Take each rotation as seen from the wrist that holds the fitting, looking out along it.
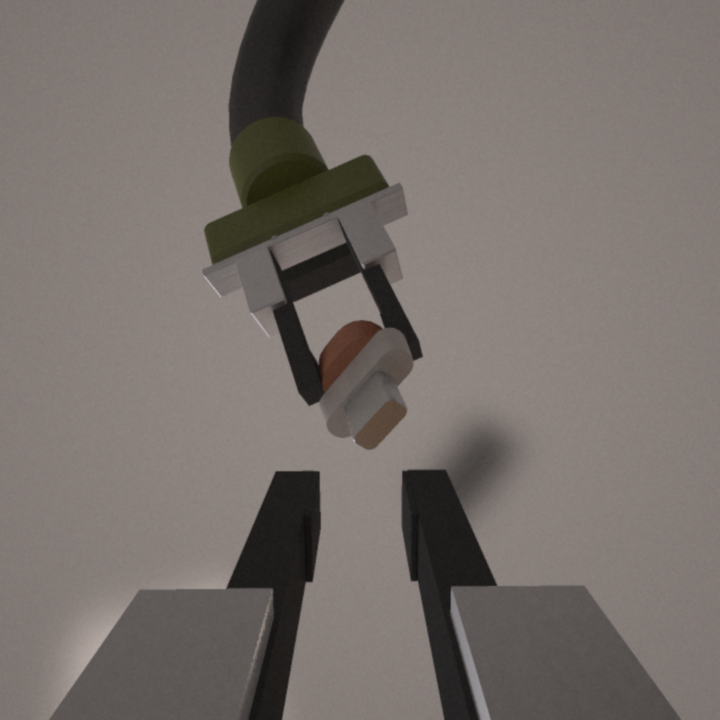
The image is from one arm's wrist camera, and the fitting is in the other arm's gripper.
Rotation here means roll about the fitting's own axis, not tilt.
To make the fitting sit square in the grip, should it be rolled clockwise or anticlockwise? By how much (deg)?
29° anticlockwise

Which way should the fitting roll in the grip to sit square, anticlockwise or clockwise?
Anticlockwise
